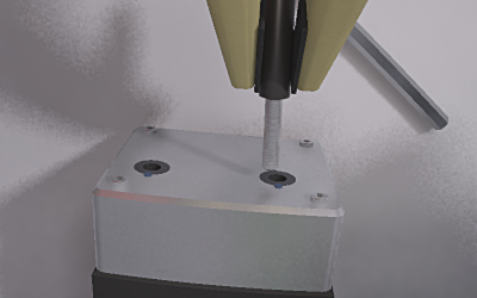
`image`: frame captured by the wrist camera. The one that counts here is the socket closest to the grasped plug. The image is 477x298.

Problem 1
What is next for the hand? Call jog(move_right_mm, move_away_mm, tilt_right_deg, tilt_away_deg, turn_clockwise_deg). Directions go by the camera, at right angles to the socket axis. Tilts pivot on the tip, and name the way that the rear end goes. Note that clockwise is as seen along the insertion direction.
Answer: jog(2.0, 2.8, 2, 2, 0)
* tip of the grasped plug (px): (270, 168)
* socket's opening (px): (277, 178)
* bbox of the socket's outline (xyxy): [268, 174, 286, 182]
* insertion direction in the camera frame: [-0.09, 0.97, 0.24]
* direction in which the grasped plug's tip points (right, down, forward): [-0.04, 0.96, 0.26]
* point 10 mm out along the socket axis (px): (281, 139)
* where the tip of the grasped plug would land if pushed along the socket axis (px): (268, 182)
